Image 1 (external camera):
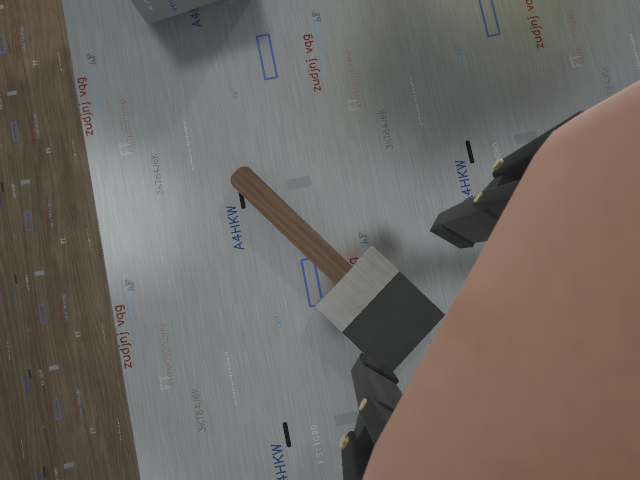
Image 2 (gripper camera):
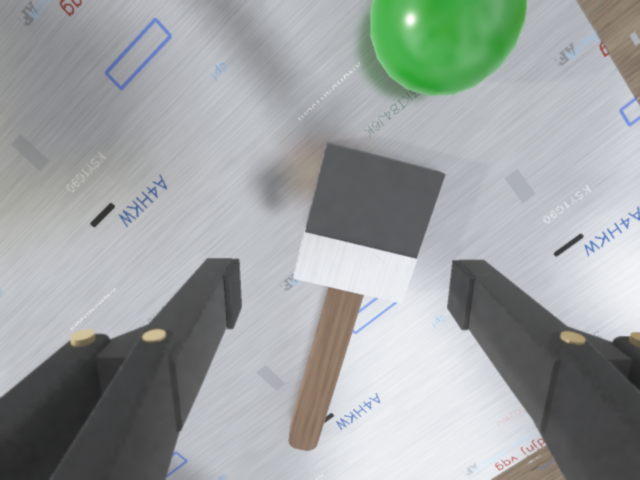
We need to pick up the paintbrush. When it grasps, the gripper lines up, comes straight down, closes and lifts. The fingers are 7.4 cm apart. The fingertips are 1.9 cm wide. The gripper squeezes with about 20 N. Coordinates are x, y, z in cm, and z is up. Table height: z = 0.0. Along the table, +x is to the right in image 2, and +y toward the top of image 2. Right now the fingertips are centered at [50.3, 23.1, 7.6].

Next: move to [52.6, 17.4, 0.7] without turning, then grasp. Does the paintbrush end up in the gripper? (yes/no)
yes

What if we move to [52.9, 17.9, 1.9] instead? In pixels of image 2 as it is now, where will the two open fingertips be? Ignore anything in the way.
[315, 330] and [455, 330]

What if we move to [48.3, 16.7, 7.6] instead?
[201, 430] and [384, 431]

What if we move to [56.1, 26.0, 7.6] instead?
[409, 203] and [630, 204]

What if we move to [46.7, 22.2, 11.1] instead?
[91, 361] and [356, 362]
